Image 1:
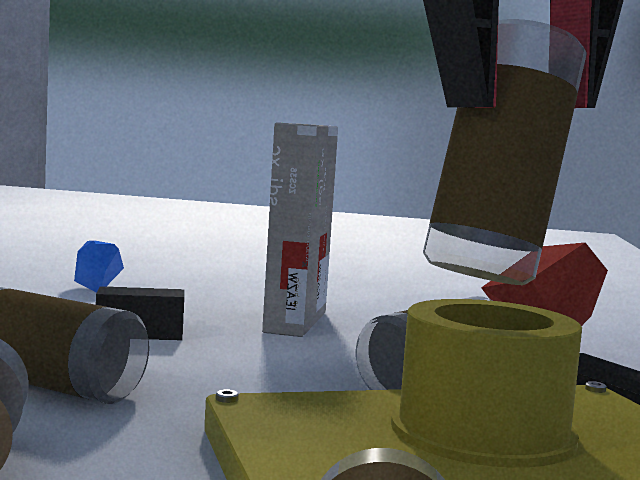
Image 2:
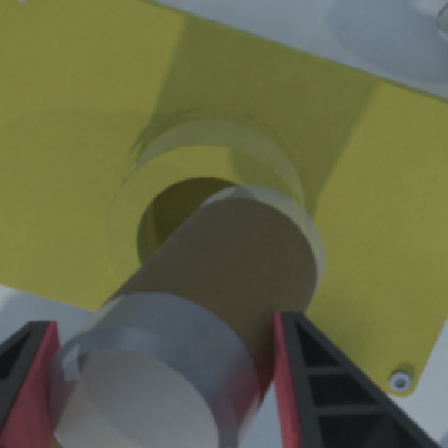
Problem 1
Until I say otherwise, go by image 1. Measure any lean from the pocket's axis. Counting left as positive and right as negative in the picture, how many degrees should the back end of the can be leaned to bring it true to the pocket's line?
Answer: 8°
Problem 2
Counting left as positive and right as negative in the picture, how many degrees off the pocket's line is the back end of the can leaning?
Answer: -8°
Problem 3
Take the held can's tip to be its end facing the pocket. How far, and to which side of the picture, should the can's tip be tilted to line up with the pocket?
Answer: 8° to the right
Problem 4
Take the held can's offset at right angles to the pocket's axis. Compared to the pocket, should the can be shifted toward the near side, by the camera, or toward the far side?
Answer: Toward the far side, 10.0 mm.
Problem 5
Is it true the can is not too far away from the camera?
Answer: Yes
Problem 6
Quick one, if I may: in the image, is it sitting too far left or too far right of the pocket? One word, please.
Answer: left
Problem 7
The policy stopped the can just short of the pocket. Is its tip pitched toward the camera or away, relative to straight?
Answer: Its tip is pitched toward the camera.
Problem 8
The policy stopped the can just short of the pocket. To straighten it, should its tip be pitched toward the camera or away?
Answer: Its tip should be pitched away from the camera.
